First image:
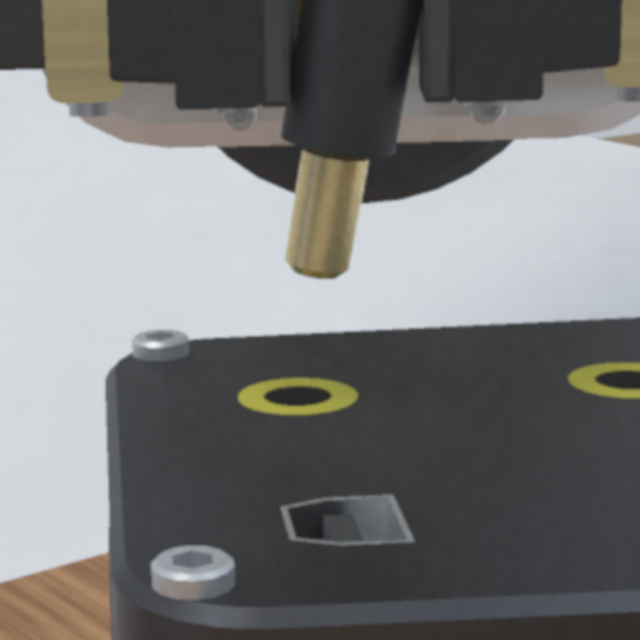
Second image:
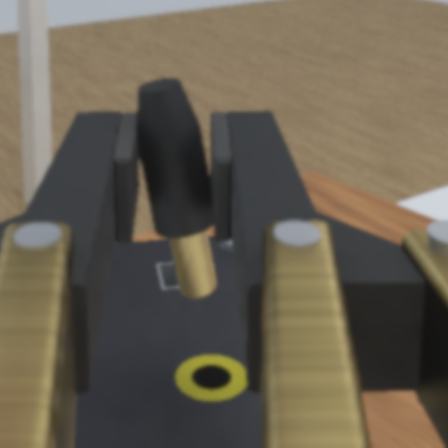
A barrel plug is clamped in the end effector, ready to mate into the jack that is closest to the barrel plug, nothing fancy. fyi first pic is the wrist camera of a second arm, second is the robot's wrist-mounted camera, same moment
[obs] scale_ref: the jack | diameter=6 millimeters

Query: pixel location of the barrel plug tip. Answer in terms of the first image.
(315, 273)
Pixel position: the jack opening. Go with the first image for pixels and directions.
(297, 396)
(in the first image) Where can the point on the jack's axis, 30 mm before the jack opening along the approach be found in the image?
(292, 50)
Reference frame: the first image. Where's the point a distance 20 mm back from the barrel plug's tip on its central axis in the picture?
(356, 33)
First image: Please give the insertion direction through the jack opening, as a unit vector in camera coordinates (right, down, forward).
[0.05, 0.95, 0.31]
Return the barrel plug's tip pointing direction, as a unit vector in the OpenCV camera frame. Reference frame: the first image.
[-0.12, 0.93, 0.33]
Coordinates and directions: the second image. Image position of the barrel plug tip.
(199, 291)
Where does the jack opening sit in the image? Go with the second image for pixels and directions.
(211, 377)
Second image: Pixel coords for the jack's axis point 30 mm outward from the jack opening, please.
(211, 181)
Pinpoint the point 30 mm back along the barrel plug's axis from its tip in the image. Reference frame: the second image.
(161, 98)
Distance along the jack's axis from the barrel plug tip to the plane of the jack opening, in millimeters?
11.8 mm
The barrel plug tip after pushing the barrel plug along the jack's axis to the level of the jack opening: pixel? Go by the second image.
(199, 365)
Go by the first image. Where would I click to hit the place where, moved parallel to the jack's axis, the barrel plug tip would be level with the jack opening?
(316, 406)
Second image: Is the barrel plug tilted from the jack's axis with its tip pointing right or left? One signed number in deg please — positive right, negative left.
10
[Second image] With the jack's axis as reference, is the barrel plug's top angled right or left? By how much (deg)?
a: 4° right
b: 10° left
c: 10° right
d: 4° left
b
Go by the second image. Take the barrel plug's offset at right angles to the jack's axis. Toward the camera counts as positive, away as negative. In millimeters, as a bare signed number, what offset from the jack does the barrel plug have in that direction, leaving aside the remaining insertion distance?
-2.8
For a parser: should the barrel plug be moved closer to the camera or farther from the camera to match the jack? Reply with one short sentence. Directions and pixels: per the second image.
It should be moved closer to the camera.
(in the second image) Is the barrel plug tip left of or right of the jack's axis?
Left
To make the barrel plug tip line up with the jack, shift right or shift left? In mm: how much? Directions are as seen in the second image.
Right, 1.8 mm
